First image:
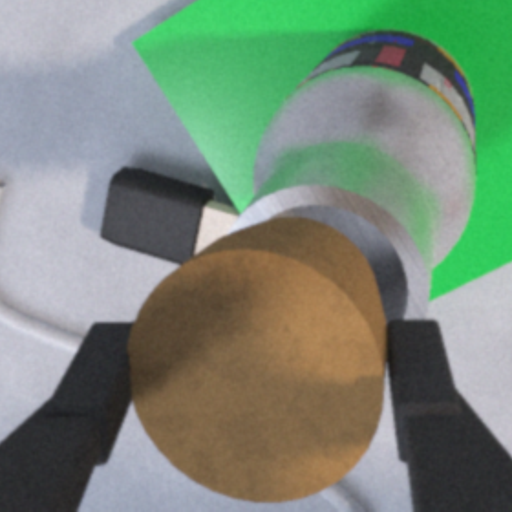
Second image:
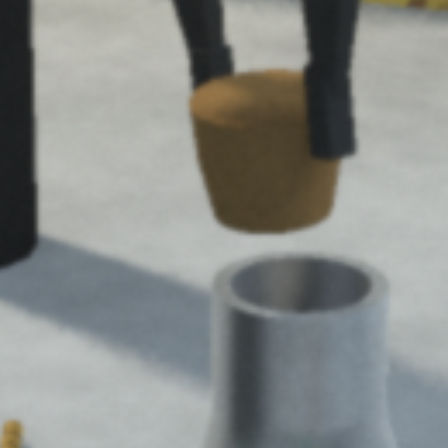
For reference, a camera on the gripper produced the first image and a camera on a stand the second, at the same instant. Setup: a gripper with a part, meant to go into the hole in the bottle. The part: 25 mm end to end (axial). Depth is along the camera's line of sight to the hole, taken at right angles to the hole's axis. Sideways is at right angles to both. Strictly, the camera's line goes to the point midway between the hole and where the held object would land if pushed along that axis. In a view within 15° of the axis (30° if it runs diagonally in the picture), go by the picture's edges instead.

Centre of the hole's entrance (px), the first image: (320,288)
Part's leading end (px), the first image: (295,297)
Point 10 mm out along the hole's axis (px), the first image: (309,316)
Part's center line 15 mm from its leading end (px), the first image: (271,342)
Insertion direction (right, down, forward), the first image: [0.17, -0.20, 0.96]
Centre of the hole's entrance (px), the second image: (300,284)
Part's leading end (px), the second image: (273,209)
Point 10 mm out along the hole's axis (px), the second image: (301,240)
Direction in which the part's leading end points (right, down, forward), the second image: [0.05, 0.90, 0.43]
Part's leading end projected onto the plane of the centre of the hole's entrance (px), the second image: (272,293)
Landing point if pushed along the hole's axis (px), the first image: (318,245)
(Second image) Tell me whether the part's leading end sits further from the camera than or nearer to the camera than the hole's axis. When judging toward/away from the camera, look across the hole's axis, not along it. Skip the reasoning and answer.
Nearer
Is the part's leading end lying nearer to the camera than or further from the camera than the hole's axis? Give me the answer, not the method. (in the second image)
Nearer
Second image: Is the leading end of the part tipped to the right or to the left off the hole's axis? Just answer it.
Right
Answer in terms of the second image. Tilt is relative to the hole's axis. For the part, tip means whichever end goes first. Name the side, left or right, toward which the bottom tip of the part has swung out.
right
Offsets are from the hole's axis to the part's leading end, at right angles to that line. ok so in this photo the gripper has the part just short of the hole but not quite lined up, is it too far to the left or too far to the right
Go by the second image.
too far to the left
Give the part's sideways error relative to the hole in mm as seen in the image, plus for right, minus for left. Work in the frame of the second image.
-6 mm
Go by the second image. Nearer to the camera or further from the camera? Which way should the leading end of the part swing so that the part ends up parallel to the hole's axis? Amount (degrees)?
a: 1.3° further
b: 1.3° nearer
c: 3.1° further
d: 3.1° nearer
d
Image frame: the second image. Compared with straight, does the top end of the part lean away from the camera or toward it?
toward
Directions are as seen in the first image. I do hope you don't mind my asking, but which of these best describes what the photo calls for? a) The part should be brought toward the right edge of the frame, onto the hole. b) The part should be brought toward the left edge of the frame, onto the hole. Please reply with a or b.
a
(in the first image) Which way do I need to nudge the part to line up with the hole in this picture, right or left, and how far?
Right, 3 mm
